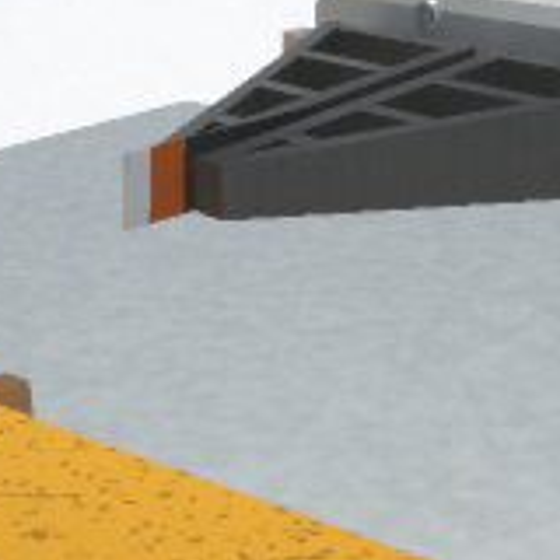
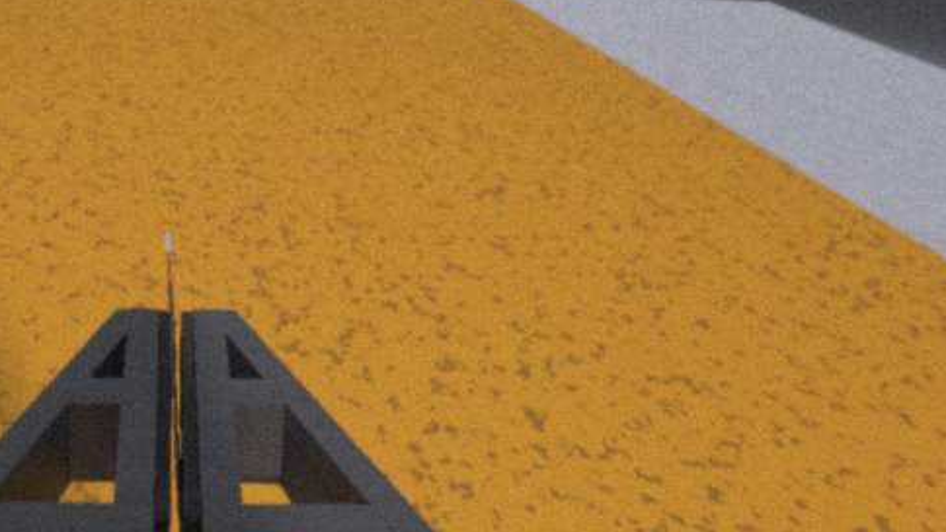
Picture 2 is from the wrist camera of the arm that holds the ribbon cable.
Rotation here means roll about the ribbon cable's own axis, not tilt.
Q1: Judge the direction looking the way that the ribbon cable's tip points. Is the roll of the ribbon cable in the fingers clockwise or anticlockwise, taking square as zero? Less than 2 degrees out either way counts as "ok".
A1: Anticlockwise

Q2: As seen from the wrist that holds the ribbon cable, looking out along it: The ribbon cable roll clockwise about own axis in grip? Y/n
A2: No

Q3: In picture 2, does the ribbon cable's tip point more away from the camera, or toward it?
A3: Away

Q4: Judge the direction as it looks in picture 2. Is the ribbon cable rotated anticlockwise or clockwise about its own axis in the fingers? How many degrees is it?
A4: Anticlockwise, 4.1 degrees
